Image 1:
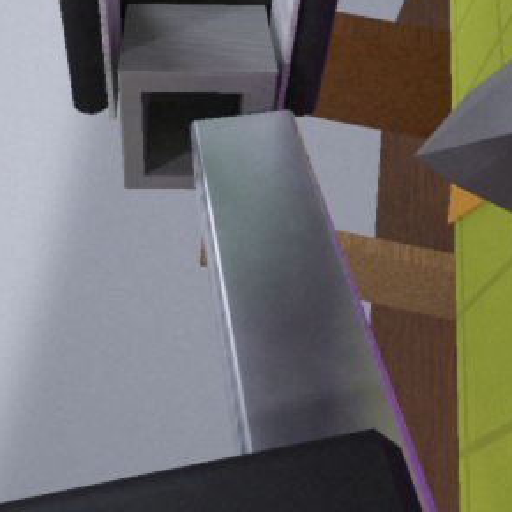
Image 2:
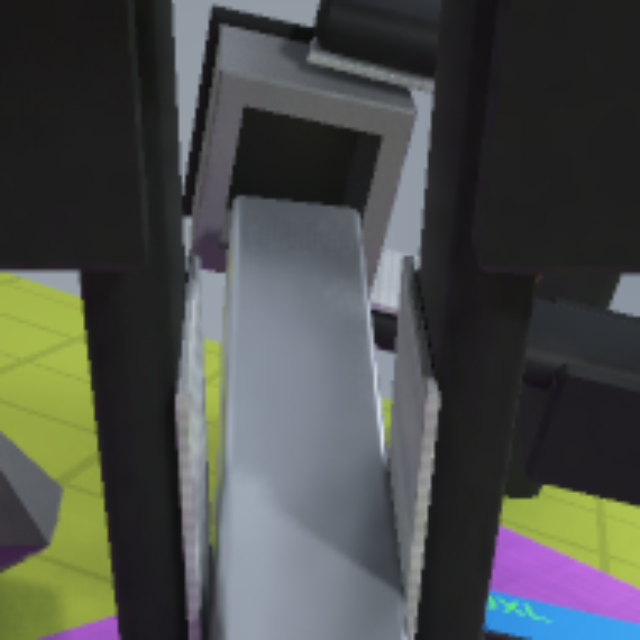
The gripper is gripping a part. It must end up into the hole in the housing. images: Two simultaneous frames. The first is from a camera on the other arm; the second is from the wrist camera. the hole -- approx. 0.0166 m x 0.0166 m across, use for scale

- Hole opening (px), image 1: (196, 136)
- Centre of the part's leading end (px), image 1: (243, 155)
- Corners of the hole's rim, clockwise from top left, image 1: (141, 91), (254, 92), (246, 176), (143, 175)
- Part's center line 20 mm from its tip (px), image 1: (268, 258)
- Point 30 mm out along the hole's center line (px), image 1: (200, 294)
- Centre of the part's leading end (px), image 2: (289, 263)
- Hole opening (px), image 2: (299, 192)
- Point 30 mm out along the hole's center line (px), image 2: (310, 291)
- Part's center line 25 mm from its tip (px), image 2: (292, 371)
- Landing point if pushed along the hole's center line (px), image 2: (288, 248)
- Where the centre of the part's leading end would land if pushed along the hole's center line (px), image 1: (241, 135)
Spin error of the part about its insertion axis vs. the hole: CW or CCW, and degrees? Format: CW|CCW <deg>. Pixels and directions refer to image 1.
CCW 5
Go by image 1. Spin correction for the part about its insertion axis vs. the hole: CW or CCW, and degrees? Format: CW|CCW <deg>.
CW 5
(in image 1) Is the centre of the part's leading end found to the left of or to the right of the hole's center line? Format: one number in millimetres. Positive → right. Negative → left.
+6.8
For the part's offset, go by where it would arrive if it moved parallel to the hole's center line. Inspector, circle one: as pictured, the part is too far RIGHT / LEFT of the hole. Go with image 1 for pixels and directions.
Right
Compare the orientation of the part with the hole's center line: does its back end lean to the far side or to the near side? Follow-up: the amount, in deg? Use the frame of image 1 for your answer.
Far side, 1 degree
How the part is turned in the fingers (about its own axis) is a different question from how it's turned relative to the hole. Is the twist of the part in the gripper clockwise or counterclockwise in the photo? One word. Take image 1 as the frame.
clockwise
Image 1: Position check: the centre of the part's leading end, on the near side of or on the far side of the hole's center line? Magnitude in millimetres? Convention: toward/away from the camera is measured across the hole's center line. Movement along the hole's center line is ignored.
Far side, 0.5 mm
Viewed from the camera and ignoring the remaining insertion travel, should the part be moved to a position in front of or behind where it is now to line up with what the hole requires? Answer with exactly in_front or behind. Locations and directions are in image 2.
in_front
